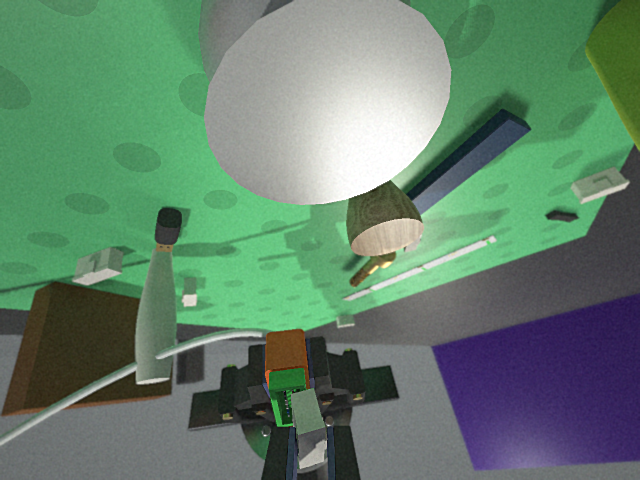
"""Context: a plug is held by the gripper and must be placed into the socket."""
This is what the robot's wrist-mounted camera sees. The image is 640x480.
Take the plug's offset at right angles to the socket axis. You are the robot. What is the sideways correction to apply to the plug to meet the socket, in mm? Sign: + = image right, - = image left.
-5 mm

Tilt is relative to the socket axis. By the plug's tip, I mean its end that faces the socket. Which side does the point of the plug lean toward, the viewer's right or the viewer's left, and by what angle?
The viewer's left, 8°

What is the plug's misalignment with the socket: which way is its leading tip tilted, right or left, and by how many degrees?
Left, 8 degrees

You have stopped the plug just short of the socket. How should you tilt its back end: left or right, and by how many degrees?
Left, 8°

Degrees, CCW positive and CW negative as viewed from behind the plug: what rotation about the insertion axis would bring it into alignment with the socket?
3°

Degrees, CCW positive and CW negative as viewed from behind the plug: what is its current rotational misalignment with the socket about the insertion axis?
-3°
